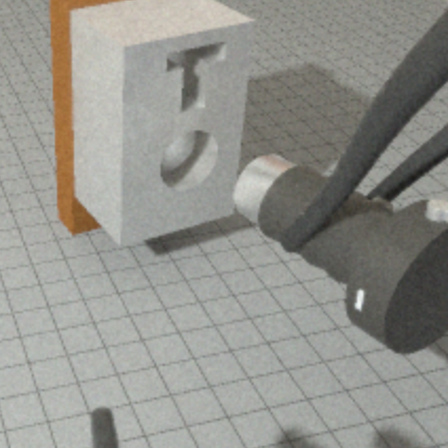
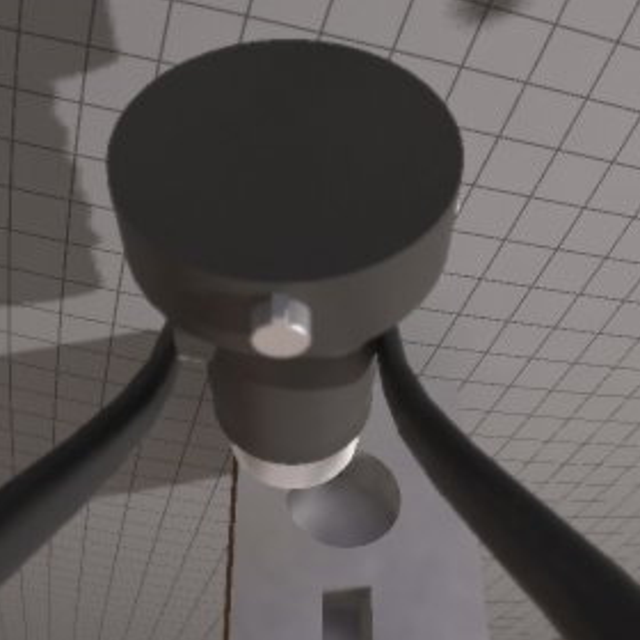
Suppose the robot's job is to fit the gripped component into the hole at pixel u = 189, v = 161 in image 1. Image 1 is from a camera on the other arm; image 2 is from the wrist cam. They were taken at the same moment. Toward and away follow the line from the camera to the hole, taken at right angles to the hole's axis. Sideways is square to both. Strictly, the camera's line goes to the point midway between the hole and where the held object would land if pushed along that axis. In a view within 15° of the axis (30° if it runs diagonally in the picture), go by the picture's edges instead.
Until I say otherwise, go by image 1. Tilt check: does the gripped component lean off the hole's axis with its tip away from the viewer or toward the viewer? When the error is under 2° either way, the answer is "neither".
toward

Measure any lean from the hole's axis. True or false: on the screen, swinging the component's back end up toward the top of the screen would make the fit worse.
True

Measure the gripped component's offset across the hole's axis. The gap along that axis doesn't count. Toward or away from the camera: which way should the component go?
Toward the camera

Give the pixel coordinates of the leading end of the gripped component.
(259, 184)

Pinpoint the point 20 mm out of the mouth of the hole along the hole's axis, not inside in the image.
(221, 187)

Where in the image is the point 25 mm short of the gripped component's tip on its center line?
(315, 217)

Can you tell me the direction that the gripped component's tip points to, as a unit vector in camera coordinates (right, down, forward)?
[-0.49, -0.43, 0.76]

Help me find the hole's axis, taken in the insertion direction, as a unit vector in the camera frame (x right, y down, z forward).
[-0.40, -0.49, 0.77]

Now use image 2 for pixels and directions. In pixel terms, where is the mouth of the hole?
(344, 496)

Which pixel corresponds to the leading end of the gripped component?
(293, 434)

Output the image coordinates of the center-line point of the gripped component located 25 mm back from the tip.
(291, 358)

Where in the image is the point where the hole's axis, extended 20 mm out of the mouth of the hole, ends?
(358, 448)

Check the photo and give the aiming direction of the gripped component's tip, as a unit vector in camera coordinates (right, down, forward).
[0.00, 0.77, 0.64]

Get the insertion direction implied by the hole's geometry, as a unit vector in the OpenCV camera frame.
[-0.10, 0.79, 0.61]

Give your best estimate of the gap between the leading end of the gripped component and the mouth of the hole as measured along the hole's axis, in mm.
24

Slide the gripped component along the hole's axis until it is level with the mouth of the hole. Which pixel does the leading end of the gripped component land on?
(283, 492)

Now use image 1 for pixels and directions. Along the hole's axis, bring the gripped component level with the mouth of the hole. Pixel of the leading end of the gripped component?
(218, 154)

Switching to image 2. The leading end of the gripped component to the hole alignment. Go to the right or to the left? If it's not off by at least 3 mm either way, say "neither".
right

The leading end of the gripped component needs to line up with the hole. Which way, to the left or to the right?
right

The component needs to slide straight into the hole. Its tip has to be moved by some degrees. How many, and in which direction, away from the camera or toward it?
3 degrees, toward the camera.
